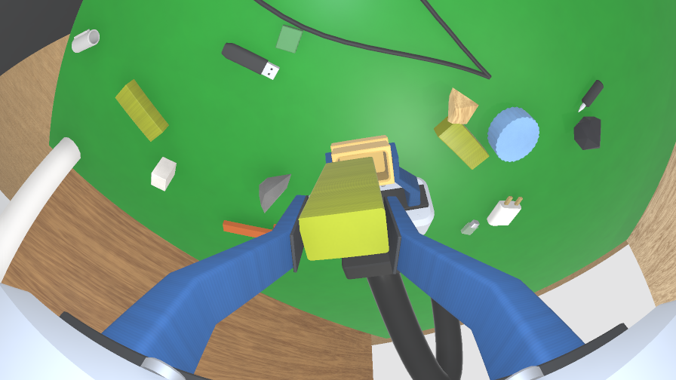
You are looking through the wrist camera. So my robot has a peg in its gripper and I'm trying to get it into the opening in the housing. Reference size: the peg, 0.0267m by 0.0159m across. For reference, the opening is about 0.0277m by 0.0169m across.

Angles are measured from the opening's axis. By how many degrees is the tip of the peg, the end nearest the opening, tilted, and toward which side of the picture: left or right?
1.8° to the right
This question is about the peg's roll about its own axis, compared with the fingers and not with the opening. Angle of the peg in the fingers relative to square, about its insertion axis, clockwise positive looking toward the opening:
-10.1°
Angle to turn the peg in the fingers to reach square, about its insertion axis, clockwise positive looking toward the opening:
+10.1°
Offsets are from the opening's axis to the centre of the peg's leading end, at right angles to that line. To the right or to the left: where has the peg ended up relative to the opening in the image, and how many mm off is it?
To the left, 7.4 mm
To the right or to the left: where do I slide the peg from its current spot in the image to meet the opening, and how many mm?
To the right, 7.4 mm
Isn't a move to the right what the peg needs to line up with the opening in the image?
Yes
